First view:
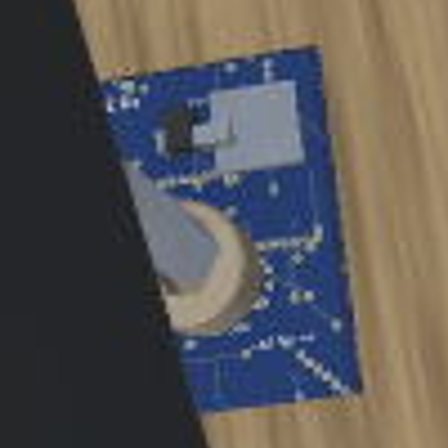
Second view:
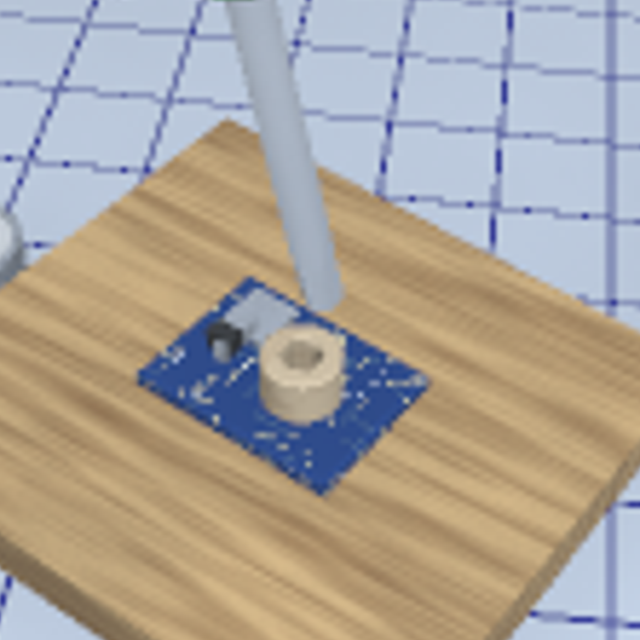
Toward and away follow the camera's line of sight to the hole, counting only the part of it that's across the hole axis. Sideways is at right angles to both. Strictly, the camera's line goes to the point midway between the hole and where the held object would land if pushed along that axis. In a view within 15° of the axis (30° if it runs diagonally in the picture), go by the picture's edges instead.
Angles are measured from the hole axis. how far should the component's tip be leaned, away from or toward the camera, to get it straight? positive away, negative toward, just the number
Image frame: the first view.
+10°
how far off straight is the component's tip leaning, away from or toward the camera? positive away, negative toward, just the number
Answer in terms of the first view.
-10°
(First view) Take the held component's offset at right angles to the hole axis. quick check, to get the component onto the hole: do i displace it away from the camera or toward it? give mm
away from the camera, 4.0 mm
